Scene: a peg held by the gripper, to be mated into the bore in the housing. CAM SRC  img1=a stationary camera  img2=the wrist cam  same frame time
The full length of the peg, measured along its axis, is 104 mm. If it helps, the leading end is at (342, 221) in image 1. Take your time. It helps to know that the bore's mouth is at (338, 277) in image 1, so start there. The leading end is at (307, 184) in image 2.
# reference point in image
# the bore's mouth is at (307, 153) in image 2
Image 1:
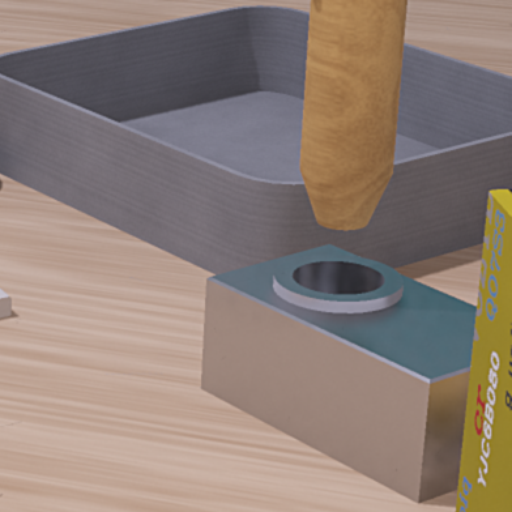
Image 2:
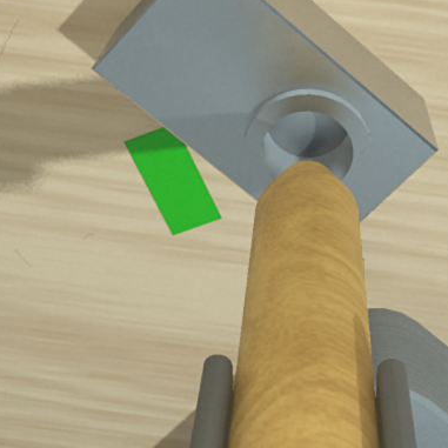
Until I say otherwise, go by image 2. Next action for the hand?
It's lined up and straight, so guide it straight in.
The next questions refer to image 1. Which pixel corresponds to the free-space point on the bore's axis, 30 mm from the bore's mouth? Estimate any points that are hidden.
(346, 177)
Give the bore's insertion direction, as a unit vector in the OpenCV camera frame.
[0.02, 0.91, 0.41]
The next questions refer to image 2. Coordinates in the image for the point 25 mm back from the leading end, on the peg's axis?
(306, 239)
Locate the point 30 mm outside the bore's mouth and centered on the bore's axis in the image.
(306, 211)
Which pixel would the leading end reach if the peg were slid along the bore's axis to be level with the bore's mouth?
(307, 153)
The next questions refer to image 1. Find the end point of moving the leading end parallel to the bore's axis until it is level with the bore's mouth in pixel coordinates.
(337, 277)
